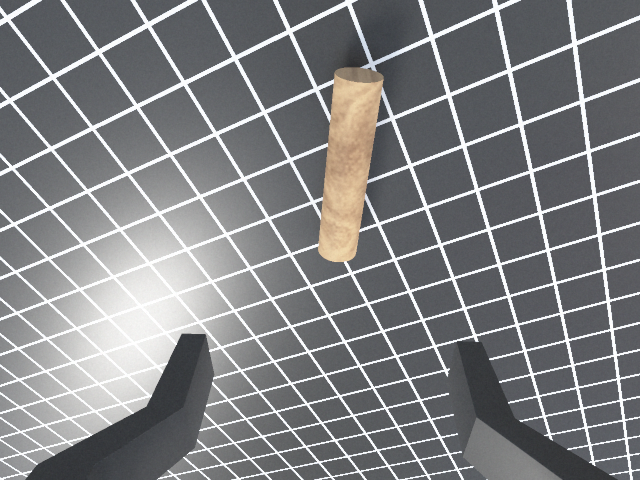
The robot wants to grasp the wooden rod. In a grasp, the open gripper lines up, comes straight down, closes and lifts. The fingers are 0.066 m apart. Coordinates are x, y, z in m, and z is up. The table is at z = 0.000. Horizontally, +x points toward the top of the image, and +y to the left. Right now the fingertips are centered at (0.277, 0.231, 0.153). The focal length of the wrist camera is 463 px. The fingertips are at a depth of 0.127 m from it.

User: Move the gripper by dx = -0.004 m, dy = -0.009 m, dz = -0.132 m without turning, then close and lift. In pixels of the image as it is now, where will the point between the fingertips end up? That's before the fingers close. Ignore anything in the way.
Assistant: (351, 156)

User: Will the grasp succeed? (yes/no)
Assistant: no
